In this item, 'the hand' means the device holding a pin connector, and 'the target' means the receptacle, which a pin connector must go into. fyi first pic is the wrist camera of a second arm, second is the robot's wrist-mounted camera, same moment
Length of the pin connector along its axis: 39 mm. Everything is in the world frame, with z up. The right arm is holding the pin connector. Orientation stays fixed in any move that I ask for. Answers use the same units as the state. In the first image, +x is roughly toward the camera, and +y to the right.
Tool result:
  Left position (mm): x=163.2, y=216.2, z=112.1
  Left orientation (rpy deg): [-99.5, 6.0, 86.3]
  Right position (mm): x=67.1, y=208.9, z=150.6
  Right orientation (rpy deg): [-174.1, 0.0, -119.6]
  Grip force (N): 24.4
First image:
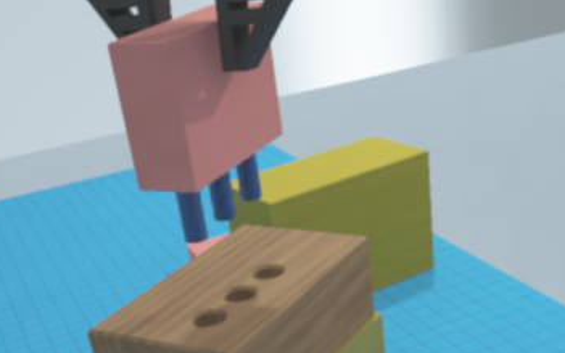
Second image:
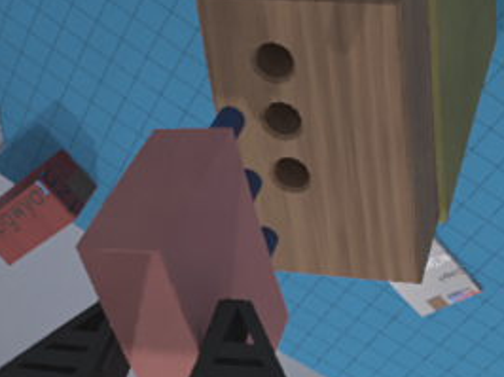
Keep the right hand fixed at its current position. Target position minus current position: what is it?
x=0.0, y=0.0, z=0.0

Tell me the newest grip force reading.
24.4 N

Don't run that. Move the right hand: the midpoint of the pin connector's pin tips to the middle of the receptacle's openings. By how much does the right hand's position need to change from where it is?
x=-0.1, y=0.2, z=-18.0
